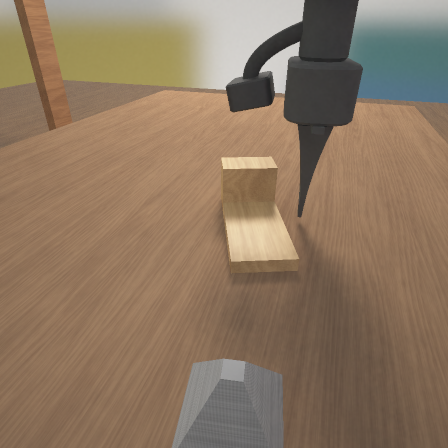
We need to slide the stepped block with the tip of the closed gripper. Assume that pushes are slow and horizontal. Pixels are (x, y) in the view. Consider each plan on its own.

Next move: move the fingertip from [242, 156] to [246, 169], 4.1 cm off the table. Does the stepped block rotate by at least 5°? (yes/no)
no

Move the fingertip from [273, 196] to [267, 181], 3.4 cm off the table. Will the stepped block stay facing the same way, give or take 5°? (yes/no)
no

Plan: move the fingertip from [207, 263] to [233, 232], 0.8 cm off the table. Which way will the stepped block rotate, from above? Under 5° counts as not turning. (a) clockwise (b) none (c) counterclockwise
c

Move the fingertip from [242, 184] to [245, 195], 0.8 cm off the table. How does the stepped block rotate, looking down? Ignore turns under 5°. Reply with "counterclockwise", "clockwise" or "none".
none

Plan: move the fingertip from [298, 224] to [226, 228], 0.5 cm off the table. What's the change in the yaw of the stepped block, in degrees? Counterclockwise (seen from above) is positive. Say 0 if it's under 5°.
-45

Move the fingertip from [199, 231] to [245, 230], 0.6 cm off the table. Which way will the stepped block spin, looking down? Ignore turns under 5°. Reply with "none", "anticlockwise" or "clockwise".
anticlockwise

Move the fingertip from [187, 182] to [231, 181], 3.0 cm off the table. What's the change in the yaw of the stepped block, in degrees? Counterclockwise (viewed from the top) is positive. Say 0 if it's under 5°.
-9

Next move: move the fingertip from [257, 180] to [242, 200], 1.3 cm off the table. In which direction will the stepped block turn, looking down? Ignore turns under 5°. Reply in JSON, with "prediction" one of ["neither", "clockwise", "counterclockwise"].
{"prediction": "counterclockwise"}

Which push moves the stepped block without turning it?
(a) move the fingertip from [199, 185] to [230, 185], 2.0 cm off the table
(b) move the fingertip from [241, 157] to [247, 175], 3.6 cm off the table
(b)
